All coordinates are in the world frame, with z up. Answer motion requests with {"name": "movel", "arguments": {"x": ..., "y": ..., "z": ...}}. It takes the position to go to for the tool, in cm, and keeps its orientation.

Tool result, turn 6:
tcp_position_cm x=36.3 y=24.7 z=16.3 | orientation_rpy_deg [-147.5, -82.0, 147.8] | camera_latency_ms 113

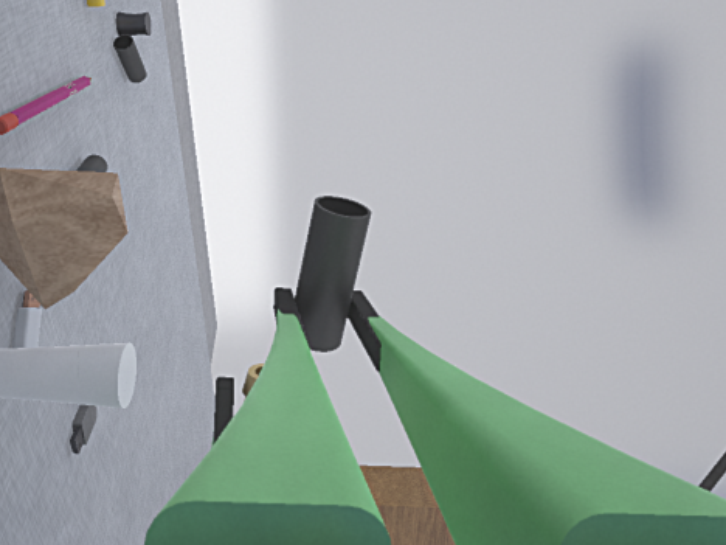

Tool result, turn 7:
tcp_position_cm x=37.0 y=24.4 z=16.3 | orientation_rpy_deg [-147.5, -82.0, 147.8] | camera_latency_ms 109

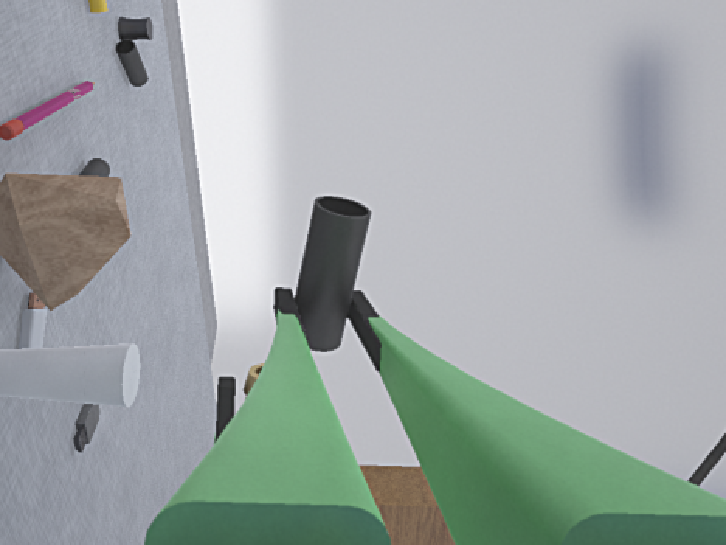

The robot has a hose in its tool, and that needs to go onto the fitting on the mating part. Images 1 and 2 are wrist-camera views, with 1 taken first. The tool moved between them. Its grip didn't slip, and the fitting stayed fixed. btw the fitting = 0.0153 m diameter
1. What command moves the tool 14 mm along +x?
{"name": "movel", "arguments": {"x": 38.4, "y": 24.4, "z": 16.3}}
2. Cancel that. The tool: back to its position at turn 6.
{"name": "movel", "arguments": {"x": 36.3, "y": 24.7, "z": 16.3}}
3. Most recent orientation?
[-147.5, -82.0, 147.8]
